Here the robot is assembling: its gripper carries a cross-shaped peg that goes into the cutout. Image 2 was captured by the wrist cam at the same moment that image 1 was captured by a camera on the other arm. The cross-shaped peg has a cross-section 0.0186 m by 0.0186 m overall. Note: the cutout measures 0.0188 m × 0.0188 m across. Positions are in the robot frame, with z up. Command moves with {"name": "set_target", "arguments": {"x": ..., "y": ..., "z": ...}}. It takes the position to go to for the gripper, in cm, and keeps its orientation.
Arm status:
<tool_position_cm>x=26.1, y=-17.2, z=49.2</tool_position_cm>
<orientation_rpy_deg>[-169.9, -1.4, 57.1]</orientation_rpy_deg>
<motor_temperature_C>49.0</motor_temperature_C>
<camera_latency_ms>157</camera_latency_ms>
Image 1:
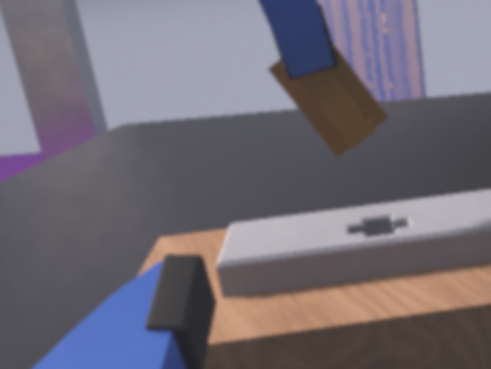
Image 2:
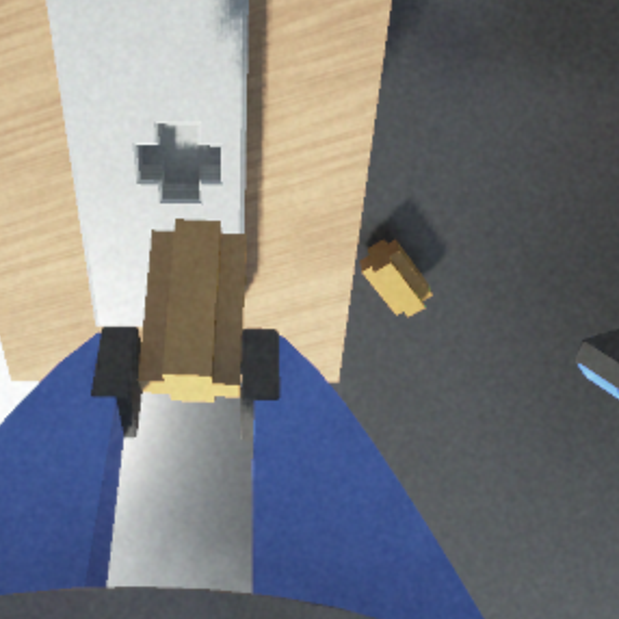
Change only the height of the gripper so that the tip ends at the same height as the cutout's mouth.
{"name": "set_target", "arguments": {"x": 26.1, "y": -17.2, "z": 46.3}}
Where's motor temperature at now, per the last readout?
49.0 C
